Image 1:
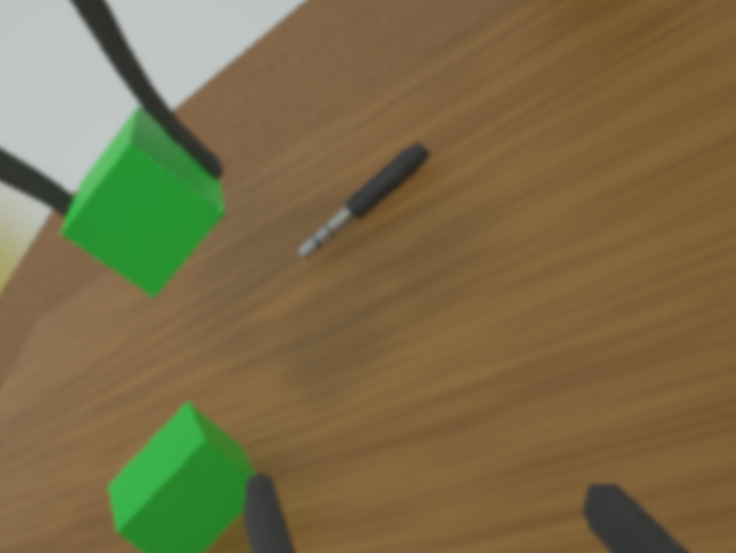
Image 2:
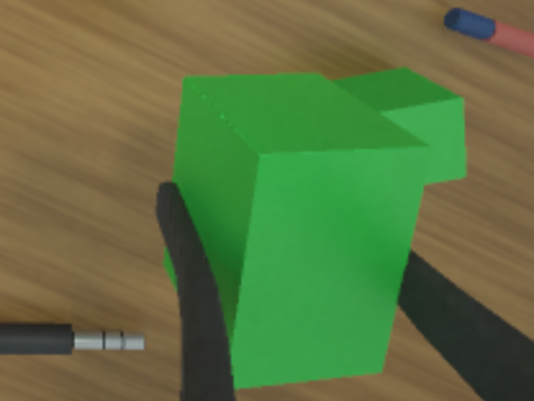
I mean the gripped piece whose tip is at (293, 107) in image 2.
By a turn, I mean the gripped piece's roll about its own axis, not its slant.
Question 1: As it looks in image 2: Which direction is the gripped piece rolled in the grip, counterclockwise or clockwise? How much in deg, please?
Counterclockwise, 8°
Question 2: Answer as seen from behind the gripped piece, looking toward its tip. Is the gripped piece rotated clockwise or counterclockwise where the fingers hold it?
Clockwise
